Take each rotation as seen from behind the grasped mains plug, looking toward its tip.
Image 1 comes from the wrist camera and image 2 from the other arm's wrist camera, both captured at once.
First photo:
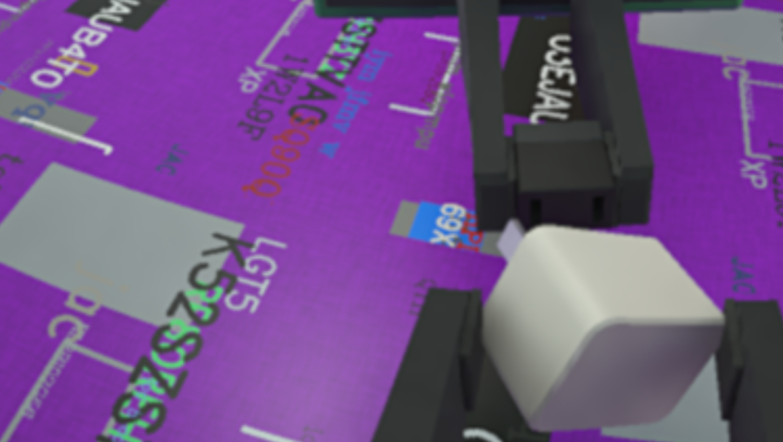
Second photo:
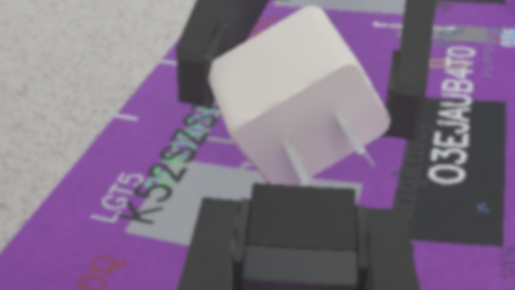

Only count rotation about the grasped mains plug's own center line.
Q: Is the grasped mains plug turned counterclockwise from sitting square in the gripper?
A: no
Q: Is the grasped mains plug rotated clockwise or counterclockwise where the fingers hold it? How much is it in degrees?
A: clockwise, 29 degrees
